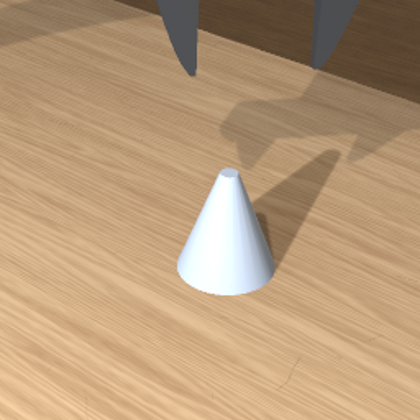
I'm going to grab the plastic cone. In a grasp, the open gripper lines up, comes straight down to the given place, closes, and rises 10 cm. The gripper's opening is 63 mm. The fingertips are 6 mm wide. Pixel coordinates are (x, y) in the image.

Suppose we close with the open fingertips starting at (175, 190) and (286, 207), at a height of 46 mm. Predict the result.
It's held firmly, and lifts cleanly.
